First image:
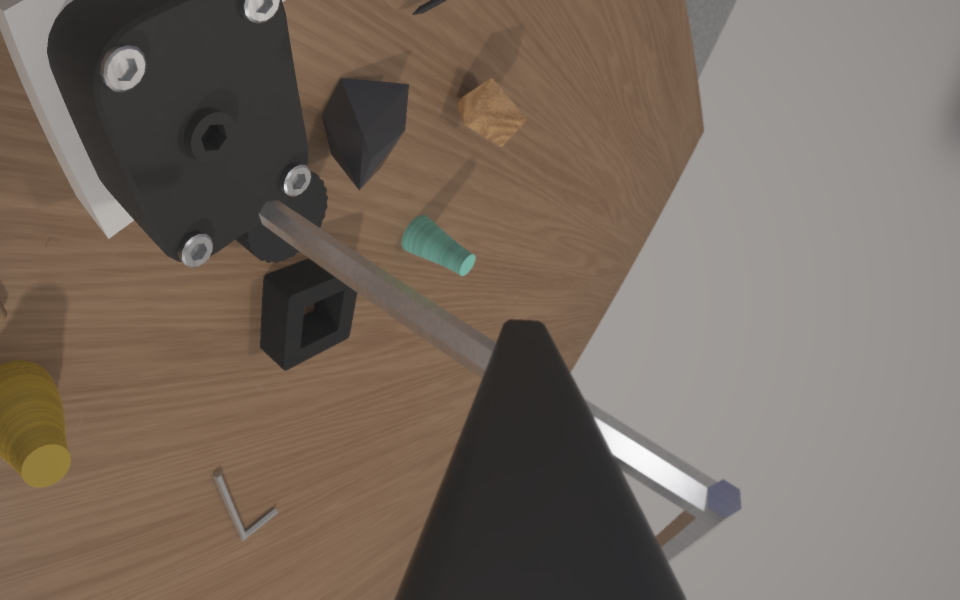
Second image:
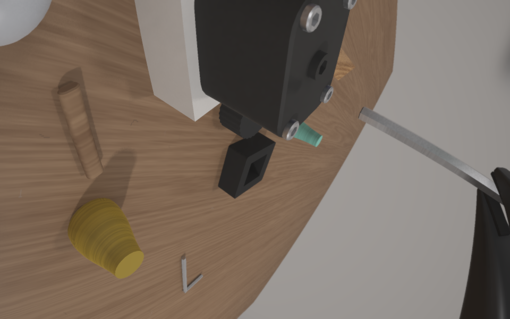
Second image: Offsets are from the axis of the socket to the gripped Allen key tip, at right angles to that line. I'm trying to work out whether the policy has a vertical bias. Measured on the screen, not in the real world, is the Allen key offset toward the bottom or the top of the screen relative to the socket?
Bottom
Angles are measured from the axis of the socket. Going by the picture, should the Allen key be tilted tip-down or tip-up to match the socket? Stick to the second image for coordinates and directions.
tip-up
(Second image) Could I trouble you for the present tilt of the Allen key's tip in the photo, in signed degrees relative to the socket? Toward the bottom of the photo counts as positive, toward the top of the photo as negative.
+2°
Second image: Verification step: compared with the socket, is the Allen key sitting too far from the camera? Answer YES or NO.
YES
